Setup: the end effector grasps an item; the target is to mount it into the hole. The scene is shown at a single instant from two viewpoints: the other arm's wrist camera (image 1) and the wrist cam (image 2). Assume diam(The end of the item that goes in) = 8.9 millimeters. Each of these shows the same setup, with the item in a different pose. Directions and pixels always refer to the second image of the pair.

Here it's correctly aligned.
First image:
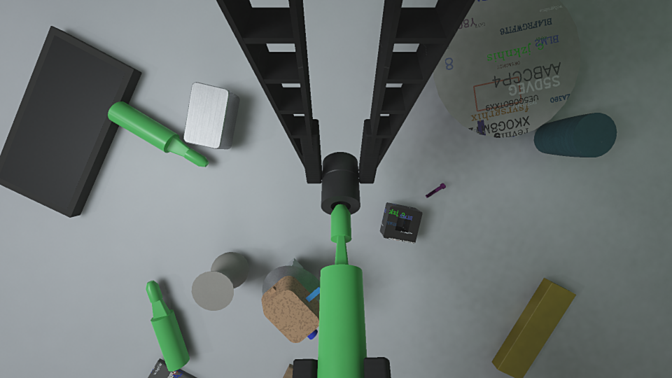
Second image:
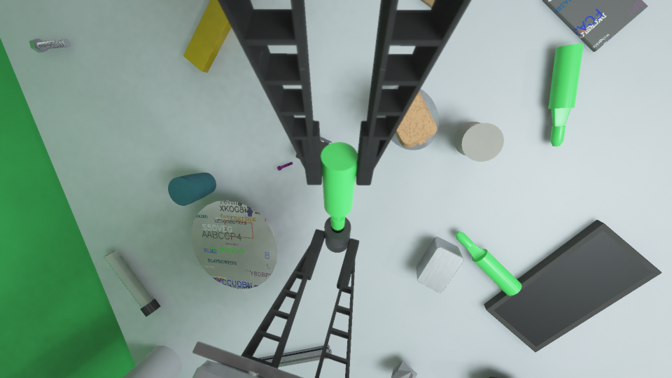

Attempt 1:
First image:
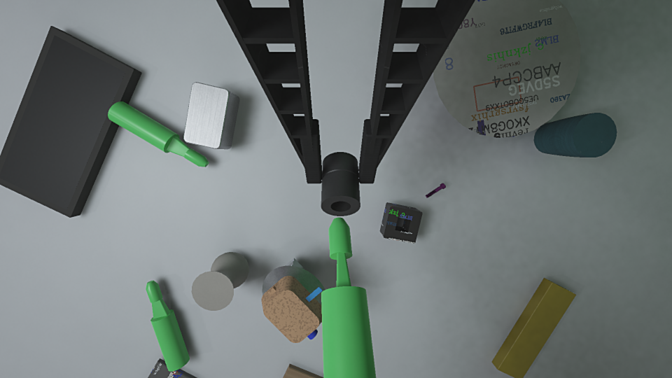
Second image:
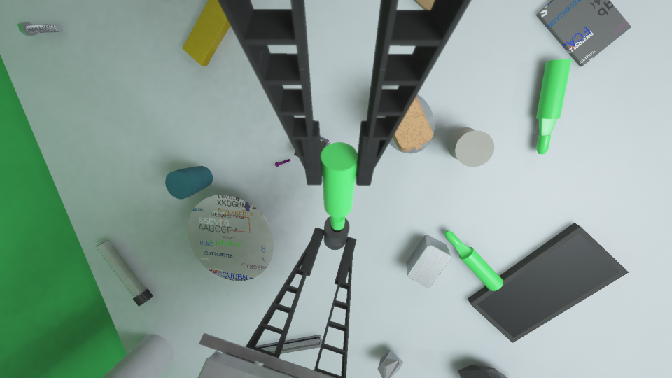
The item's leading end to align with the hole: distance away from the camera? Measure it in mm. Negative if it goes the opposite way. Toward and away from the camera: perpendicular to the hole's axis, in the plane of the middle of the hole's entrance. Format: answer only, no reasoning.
+4.2
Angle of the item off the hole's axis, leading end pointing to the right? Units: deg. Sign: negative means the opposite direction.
+3
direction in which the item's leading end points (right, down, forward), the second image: [-0.01, 0.54, 0.84]
